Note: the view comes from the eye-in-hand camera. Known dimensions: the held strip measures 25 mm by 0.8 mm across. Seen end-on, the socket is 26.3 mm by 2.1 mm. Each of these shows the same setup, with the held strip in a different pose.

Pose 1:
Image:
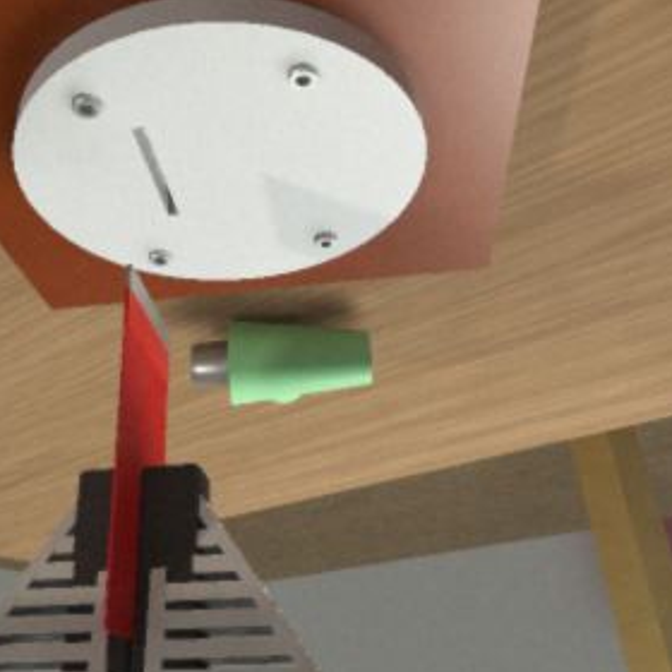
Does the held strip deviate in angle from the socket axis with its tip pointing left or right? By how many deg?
0 degrees
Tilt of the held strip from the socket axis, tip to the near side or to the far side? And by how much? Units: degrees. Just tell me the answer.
0 degrees
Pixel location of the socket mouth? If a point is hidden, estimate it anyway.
(156, 175)

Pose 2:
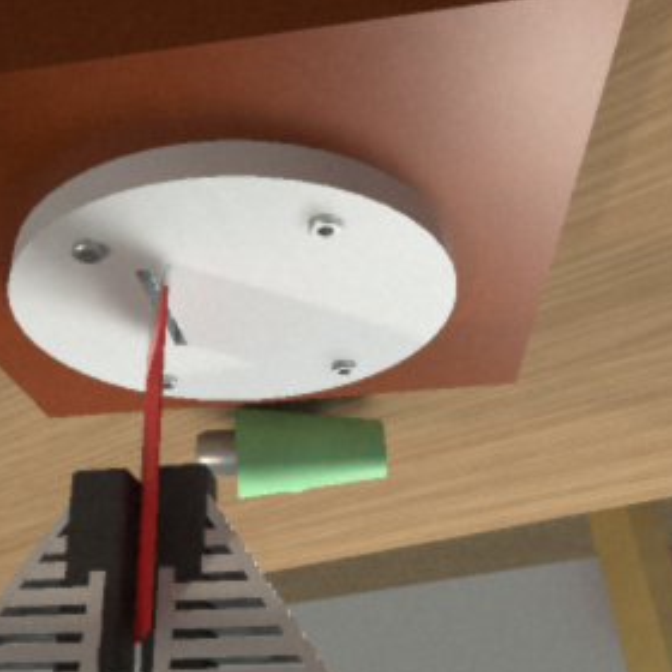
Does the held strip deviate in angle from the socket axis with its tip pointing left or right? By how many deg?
0 degrees
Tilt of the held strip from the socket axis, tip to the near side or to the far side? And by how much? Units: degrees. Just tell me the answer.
1 degree to the near side
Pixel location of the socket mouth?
(163, 310)

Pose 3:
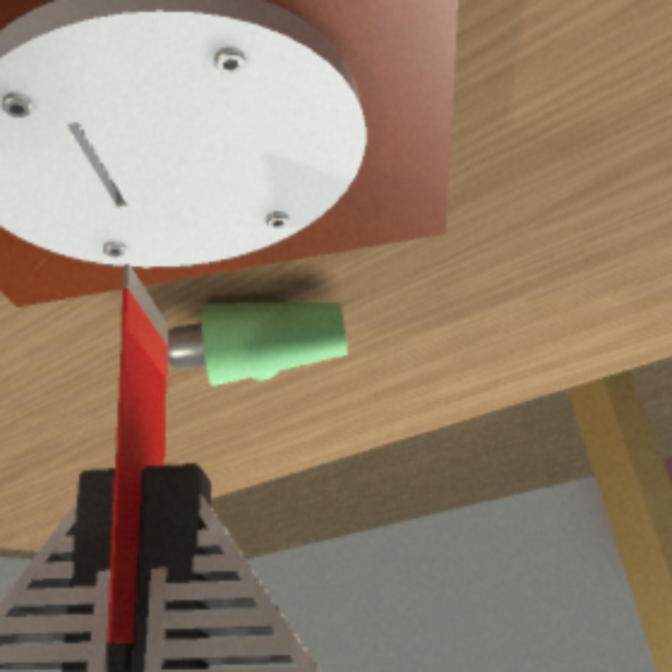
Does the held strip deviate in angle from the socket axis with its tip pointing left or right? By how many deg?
3 degrees right
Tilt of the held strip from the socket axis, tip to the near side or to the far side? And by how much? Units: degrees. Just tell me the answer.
3 degrees to the near side
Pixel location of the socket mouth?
(98, 168)
